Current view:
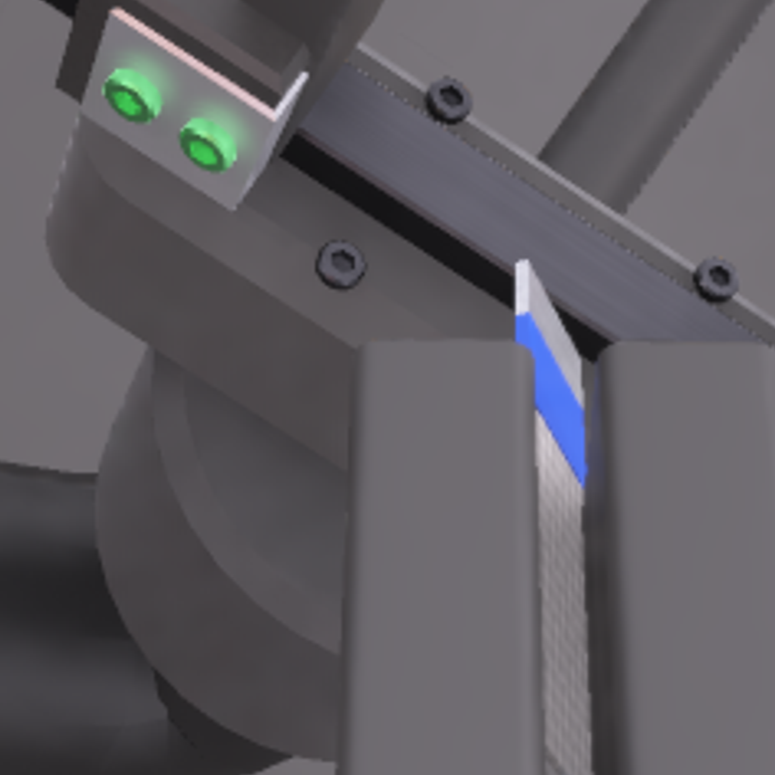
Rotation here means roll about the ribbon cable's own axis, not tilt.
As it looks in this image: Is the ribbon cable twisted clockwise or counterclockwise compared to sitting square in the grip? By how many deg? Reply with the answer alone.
Counterclockwise, 22°
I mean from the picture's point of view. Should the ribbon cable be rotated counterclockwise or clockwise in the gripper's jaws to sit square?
Clockwise
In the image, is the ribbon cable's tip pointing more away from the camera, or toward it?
Away
